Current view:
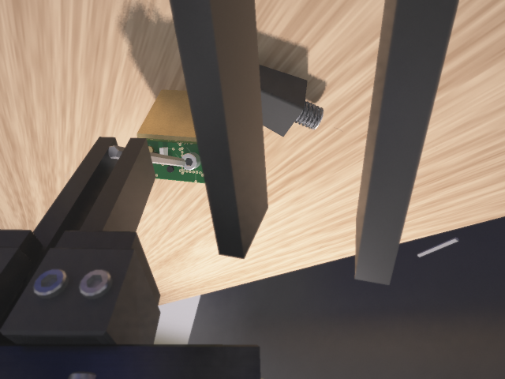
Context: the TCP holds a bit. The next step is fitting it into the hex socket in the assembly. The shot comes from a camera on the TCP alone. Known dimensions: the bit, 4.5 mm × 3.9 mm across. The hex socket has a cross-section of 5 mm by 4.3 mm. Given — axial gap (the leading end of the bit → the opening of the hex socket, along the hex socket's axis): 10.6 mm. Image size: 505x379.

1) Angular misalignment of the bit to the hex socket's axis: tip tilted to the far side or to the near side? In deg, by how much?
6° to the far side

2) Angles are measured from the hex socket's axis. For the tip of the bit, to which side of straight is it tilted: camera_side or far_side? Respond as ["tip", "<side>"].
["tip", "far_side"]

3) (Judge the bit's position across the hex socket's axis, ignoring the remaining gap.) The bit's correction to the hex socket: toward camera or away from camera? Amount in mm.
Away from camera, 1.4 mm.

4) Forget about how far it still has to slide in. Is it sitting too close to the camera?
Yes

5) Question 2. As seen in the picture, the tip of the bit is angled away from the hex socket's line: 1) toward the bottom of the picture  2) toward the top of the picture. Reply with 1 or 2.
1

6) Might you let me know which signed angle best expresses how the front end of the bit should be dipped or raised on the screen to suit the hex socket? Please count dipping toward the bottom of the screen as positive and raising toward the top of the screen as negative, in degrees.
-10°

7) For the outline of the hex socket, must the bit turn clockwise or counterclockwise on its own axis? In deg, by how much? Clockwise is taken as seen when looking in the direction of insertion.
Unclear from this view: probably between 31° clockwise and 2° counterclockwise. I'd look again from closer, or from another side.
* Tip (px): x=182, y=162
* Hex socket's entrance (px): x=188, y=161
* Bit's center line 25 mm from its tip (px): x=160, y=159
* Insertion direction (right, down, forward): [0.19, -0.23, 0.95]
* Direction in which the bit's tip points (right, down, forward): [0.15, -0.03, 0.99]
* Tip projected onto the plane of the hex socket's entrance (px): x=190, y=160
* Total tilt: 12°
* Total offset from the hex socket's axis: 0.15 cm
